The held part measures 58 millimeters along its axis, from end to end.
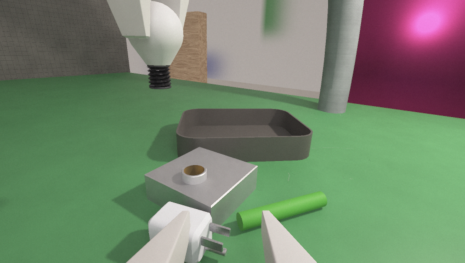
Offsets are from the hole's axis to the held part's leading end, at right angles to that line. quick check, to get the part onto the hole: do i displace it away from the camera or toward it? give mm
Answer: toward the camera, 7.3 mm
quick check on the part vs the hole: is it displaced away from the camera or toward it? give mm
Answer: away from the camera, 7.3 mm
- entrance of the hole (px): (194, 169)
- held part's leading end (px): (160, 87)
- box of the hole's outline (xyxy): [183, 164, 204, 175]
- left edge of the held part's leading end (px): (149, 87)
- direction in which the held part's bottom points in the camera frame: [-0.03, 0.94, 0.33]
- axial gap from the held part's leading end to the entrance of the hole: 70.5 mm
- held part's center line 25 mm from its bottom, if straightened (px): (157, 53)
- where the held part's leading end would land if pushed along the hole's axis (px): (167, 168)
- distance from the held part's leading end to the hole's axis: 23.9 mm
